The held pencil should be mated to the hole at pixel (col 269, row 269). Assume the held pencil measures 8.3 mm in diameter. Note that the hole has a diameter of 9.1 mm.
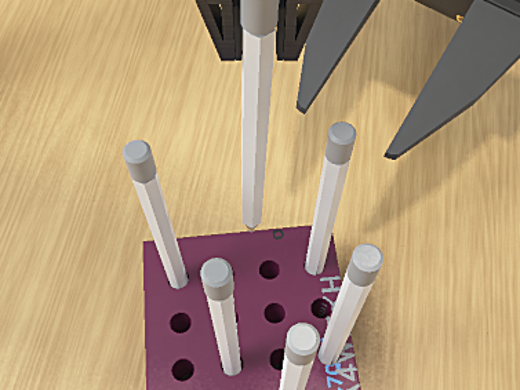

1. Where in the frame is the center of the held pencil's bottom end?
(251, 231)

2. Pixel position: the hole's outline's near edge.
(269, 279)

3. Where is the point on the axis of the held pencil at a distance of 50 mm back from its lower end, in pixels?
(253, 168)

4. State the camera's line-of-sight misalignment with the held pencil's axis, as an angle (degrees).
24°

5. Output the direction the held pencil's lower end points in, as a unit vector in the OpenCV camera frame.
[-0.03, 0.40, 0.91]

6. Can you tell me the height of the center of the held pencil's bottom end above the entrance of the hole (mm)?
29.6 mm

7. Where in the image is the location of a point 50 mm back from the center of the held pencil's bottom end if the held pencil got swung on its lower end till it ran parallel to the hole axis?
(249, 163)

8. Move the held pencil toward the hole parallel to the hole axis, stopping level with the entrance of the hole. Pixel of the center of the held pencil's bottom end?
(251, 260)

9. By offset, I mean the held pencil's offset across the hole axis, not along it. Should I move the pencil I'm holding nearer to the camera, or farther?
I should move it nearer.

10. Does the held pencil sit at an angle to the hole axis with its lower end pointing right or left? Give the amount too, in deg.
Left, 2°

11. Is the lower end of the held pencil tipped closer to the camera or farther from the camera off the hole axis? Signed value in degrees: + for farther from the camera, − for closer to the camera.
2

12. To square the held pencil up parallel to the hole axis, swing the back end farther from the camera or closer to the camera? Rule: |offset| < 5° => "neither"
neither

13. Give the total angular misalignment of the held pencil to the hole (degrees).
3°
